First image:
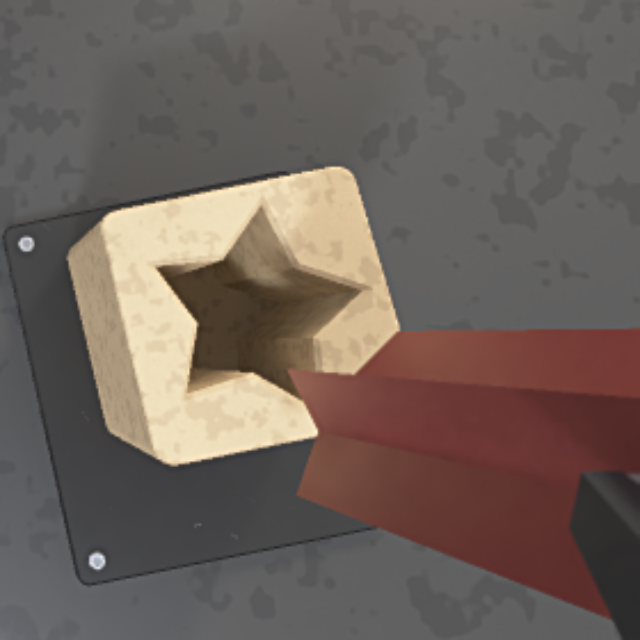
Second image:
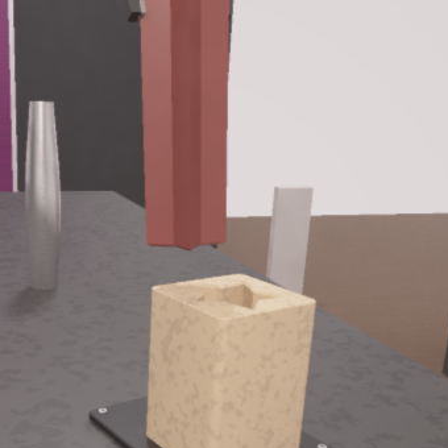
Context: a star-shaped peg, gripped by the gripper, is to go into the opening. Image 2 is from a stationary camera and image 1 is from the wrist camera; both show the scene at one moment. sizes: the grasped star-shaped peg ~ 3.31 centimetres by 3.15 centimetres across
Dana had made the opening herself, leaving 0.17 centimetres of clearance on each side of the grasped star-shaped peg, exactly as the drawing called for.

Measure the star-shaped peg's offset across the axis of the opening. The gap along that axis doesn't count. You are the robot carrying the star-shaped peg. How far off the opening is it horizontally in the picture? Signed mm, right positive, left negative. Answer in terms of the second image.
-21 mm
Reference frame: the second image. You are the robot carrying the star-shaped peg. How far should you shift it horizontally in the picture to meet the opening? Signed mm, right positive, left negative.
+21 mm
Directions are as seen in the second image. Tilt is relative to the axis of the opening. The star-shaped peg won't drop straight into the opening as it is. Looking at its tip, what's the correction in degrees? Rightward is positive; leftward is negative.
-3°
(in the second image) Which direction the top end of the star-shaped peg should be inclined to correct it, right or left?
It should be inclined to the right.
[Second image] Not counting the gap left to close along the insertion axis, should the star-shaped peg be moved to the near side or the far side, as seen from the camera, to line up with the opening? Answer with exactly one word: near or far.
near
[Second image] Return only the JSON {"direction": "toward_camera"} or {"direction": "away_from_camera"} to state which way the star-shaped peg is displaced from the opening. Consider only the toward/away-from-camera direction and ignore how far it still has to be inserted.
{"direction": "away_from_camera"}
